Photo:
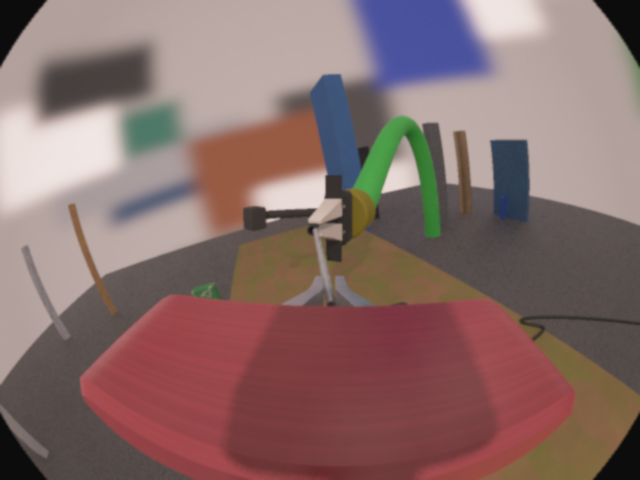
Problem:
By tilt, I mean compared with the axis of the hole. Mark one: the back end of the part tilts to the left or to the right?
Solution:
right
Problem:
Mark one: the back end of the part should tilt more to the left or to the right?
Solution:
left
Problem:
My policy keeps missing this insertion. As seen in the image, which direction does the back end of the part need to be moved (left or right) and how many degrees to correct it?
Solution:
Left, 8 degrees
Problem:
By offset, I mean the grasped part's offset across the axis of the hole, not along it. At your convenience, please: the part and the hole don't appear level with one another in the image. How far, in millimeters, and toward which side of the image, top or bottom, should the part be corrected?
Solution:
Toward the bottom, 1.7 mm
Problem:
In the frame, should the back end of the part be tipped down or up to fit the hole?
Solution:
up
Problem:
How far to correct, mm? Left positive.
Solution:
4.5 mm
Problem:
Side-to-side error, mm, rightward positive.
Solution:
4.5 mm
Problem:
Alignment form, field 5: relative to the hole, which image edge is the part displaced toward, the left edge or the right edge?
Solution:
Right edge
